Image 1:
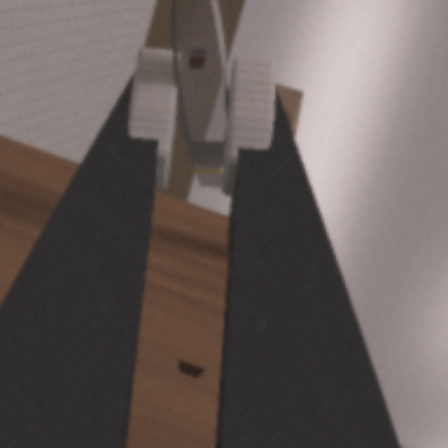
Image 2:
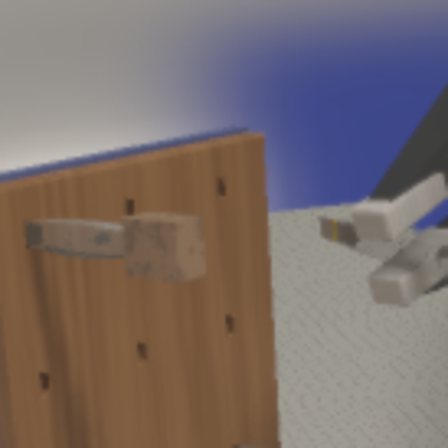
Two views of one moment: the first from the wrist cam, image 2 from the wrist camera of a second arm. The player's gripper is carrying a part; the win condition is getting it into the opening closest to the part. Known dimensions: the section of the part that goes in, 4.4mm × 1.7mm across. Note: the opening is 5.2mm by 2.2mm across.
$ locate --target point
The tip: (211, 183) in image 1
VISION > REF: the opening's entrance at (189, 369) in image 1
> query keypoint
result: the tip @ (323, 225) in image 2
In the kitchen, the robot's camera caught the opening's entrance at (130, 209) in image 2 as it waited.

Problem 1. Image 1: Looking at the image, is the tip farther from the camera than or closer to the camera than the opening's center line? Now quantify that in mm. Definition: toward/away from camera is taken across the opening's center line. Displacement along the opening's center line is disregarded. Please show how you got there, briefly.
Image 1: tip at (211, 183), opening at (189, 369)
Image 2: tip at (323, 225), opening at (130, 209)
Let g be the gap along the axis, d the offset away from image 1's camera, and s the offset to the right in image 1
s ≈ 0.3 mm
In image 1 it looks 26.3 mm out along the axis: 0.49 g + 0.87 d = 26.3
In image 2 it looks 34.4 mm out along the axis: 0.67 g - 0.64 d - 0.36 s = 34.4
Solving: g = 52.3 mm, d = 0.8 mm
Answer: Farther, 0.8 mm

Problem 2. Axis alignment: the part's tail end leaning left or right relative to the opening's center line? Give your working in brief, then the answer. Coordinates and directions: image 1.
Tip at (211, 183)
30 mm back along its center line: (195, 18)
If it were straight, that would be at (228, 28)
The difference has a component of 34.4 px left
At about 8.22 px/mm, that's 34.4 / 8.22 = 4.2 mm
Its tail end leans asin(4.2 / 30) = 8° that way, so its tip points right
Answer: Left

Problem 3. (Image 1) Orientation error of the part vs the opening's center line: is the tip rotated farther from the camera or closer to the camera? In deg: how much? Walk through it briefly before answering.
Tip at (211, 183)
30 mm back along its center line: (195, 18)
If it were straight, that would be at (228, 28)
The difference has a component of 8.6 px farther from the camera
At about 5.64 px/mm, that's 8.6 / 5.64 = 1.5 mm
Its tail end leans asin(1.5 / 30) = 3° that way, so its tip points closer to the camera
Answer: Closer, 3°

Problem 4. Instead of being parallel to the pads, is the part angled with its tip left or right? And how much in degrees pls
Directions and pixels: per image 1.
Right, 8°

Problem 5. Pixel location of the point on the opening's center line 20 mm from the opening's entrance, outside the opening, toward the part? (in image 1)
(195, 310)

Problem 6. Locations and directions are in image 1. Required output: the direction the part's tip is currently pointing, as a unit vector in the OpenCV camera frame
[0.06, 0.73, 0.68]

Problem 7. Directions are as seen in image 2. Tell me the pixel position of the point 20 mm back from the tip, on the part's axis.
(415, 249)

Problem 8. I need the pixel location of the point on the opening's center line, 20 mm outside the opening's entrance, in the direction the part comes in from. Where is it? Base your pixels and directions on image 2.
(199, 214)

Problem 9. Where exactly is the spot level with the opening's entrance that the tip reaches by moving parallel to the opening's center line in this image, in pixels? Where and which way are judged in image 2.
(126, 210)

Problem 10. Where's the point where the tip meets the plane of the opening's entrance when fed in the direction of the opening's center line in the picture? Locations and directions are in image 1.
(191, 364)
